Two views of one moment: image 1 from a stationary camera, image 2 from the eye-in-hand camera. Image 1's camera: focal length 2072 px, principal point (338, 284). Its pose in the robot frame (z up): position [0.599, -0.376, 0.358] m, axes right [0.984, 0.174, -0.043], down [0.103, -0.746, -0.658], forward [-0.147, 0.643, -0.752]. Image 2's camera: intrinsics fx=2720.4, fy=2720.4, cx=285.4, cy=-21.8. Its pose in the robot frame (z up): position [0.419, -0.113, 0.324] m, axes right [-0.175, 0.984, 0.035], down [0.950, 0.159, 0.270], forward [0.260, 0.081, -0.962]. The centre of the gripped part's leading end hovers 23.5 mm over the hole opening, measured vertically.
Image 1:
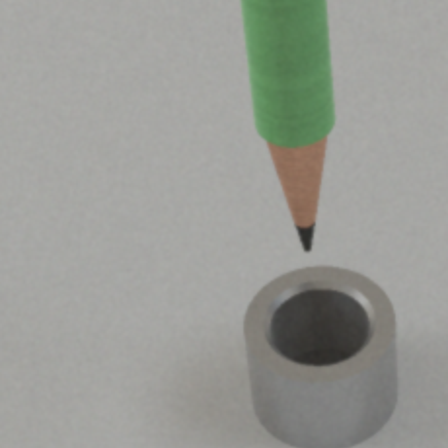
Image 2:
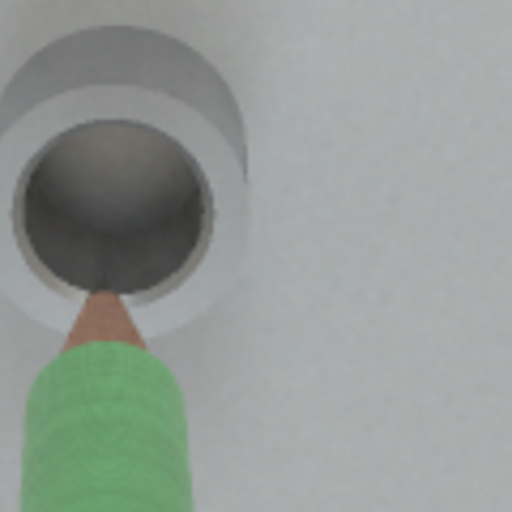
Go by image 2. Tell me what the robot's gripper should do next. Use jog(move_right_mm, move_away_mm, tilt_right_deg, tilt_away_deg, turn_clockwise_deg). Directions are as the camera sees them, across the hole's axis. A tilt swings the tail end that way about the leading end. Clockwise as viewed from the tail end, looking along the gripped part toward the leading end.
jog(0.5, 1.2, -2, 1, 0)
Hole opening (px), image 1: (319, 322)
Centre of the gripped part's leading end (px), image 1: (307, 249)
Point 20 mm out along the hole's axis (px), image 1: (314, 259)
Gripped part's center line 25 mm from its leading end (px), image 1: (298, 159)
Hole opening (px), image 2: (113, 215)
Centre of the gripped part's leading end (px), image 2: (103, 281)
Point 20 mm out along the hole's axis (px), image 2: (108, 279)
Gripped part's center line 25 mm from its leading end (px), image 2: (104, 373)
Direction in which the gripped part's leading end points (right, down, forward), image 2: [-0.07, -0.26, 0.96]
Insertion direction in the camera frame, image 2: [-0.04, -0.27, 0.96]
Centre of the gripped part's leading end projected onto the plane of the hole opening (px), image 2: (109, 205)
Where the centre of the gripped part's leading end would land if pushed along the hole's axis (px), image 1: (313, 324)
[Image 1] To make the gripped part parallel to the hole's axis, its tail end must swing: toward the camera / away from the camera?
Toward
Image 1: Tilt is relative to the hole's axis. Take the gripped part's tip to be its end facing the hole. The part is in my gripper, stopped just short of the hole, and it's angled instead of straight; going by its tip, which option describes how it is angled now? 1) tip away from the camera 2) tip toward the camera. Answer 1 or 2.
2
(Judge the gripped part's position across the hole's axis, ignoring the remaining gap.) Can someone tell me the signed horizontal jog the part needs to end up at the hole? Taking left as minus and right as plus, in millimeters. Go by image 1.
+1.3 mm
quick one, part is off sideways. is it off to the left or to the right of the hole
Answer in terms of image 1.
to the left
